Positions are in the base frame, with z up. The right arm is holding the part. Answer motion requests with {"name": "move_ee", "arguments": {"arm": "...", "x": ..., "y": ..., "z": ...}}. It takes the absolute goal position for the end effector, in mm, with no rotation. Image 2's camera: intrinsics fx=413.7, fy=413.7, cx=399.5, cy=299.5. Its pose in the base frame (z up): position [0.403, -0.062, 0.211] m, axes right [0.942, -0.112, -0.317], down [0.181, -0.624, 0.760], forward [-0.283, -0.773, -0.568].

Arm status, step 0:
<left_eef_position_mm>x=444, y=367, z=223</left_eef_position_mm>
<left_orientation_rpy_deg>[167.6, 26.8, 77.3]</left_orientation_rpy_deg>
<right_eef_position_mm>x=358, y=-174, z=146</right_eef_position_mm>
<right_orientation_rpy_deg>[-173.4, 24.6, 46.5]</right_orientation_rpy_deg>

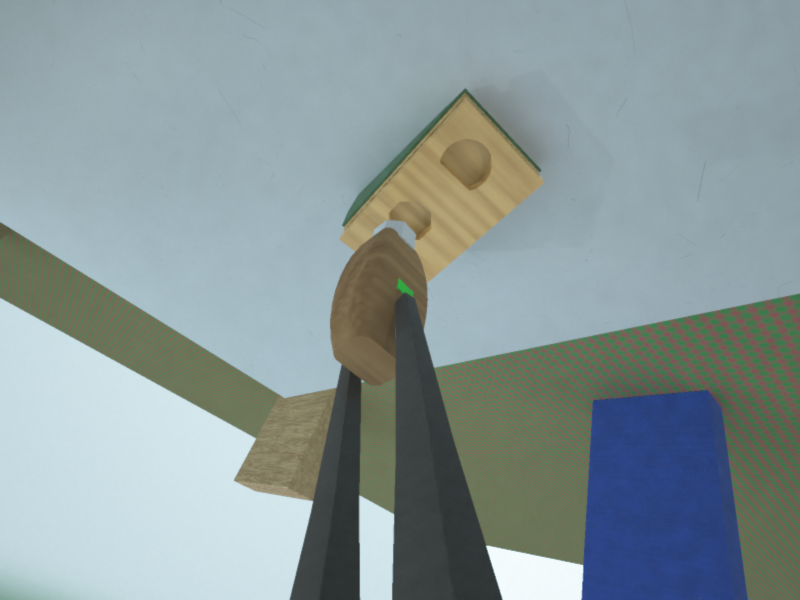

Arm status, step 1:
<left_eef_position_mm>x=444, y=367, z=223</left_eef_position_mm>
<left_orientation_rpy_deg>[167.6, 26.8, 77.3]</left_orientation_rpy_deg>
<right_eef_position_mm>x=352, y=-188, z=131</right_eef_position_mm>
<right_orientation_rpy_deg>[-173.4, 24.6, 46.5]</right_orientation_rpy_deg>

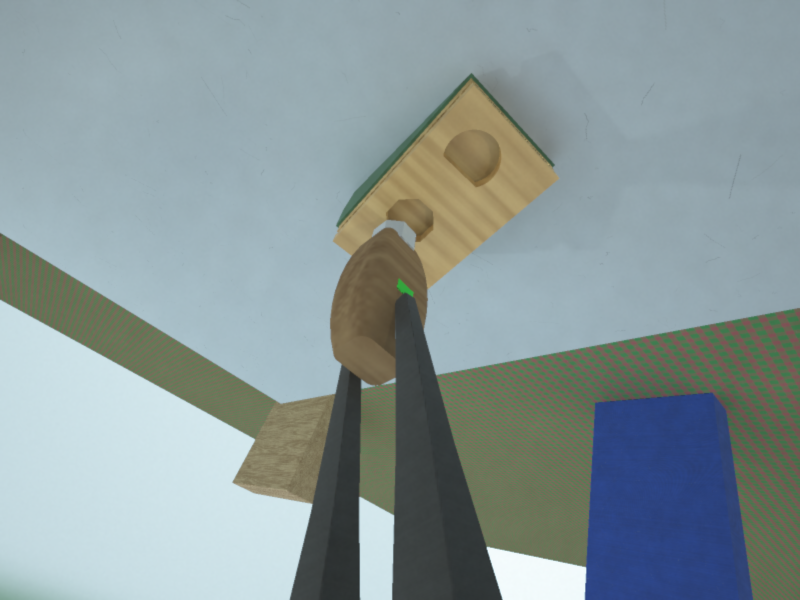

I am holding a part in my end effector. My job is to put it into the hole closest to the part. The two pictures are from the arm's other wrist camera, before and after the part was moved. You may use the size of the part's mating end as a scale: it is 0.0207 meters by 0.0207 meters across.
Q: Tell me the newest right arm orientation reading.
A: [-173.4, 24.6, 46.5]

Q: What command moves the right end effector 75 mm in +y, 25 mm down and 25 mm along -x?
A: {"name": "move_ee", "arguments": {"arm": "right", "x": 327, "y": -113, "z": 106}}

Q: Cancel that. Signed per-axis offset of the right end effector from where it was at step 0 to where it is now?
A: x=-6, y=-14, z=-15
